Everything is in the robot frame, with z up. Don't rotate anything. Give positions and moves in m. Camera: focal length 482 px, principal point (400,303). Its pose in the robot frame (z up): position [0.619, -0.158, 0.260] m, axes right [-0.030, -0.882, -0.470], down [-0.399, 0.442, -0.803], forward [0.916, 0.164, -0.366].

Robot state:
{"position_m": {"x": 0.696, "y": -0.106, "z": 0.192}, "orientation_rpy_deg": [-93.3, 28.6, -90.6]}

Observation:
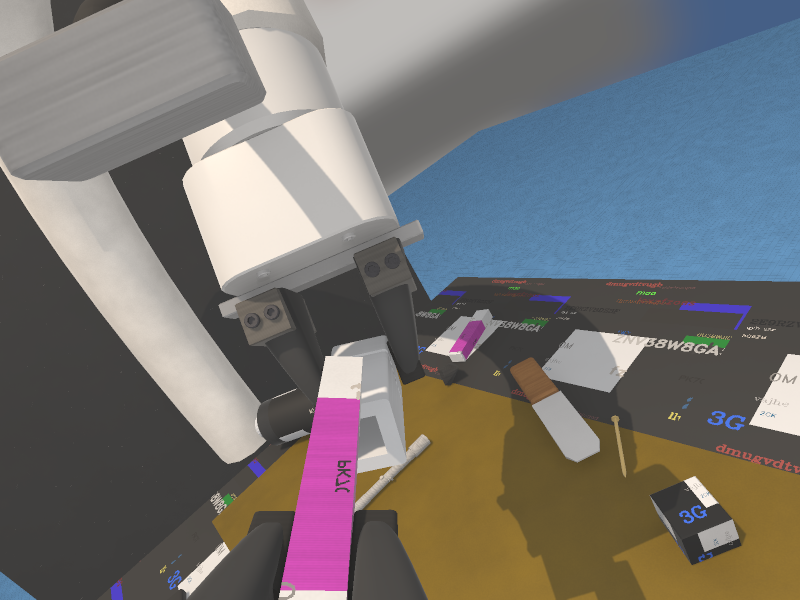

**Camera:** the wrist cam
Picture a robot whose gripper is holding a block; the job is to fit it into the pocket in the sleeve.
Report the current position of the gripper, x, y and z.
{"x": 0.696, "y": -0.106, "z": 0.192}
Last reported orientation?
[-93.3, 28.6, -90.6]
